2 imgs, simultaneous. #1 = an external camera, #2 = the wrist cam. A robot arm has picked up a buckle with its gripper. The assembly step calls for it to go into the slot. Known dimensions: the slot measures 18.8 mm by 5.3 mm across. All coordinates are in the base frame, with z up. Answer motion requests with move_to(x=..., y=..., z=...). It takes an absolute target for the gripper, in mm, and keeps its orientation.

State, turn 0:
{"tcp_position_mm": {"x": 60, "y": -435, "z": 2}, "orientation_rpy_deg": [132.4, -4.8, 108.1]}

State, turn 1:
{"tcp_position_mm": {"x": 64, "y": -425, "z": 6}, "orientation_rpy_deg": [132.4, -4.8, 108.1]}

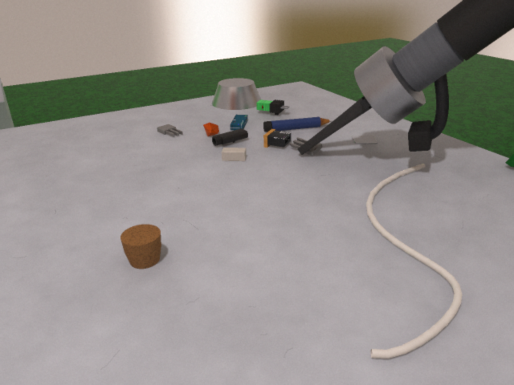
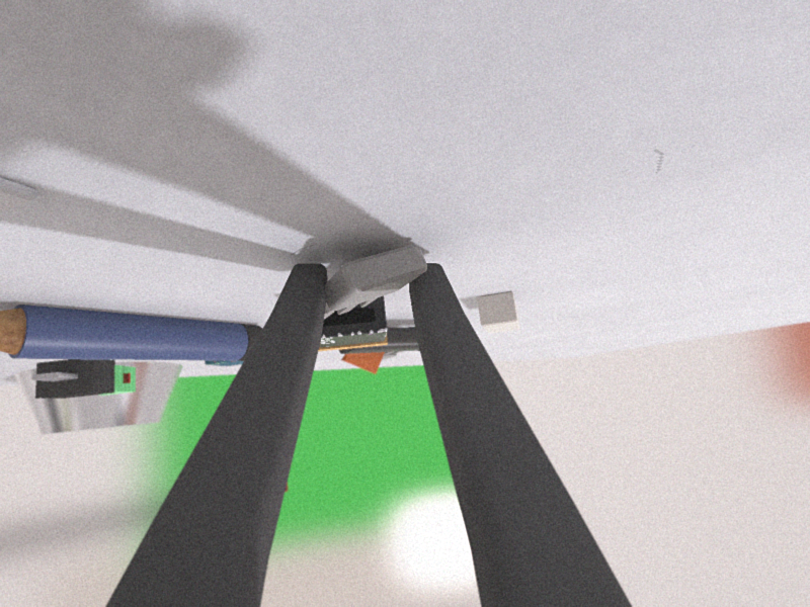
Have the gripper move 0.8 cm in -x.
move_to(x=56, y=-425, z=6)
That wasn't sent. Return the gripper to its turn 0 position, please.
move_to(x=60, y=-435, z=2)
